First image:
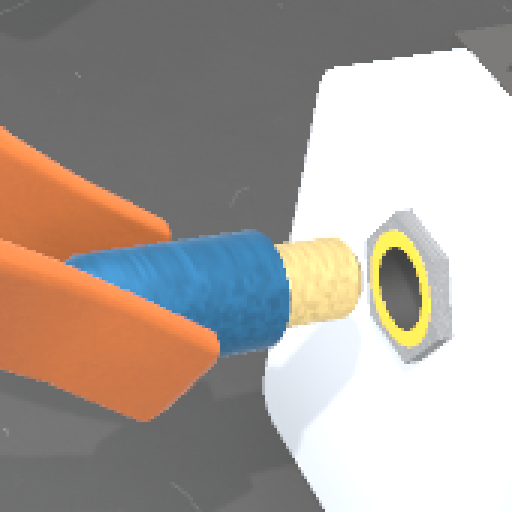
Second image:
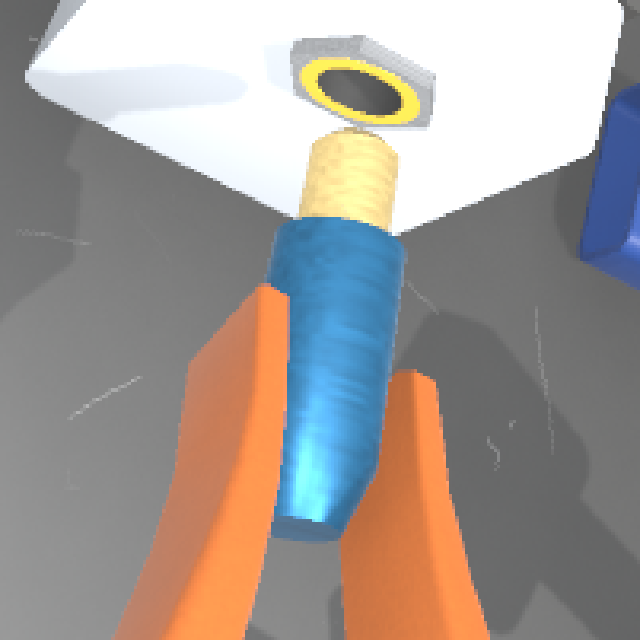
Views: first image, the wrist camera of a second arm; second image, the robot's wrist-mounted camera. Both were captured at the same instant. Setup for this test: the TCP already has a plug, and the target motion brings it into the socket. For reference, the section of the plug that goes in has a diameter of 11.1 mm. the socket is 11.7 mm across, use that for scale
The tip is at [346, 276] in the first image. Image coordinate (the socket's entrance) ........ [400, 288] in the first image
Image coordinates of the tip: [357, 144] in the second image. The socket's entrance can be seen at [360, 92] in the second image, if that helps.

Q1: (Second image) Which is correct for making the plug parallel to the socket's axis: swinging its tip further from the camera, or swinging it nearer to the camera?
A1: nearer
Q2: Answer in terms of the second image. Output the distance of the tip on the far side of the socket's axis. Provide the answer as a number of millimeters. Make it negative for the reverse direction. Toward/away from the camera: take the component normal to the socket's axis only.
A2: -4
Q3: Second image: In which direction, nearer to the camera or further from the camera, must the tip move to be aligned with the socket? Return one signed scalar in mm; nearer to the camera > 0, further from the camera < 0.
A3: -4
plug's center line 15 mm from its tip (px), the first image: [250, 291]
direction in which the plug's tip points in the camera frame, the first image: [0.90, -0.16, 0.41]
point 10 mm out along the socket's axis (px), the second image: [337, 159]
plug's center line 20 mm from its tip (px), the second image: [332, 294]
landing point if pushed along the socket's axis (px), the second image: [377, 82]
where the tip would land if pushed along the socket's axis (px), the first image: [406, 264]
